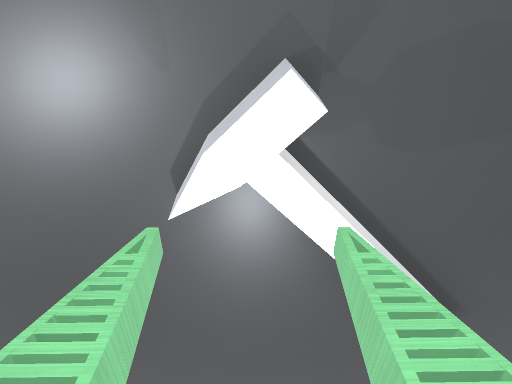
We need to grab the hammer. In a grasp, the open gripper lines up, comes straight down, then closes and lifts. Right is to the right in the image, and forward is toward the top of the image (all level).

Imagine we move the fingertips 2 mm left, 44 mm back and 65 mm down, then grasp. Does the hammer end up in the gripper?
No.
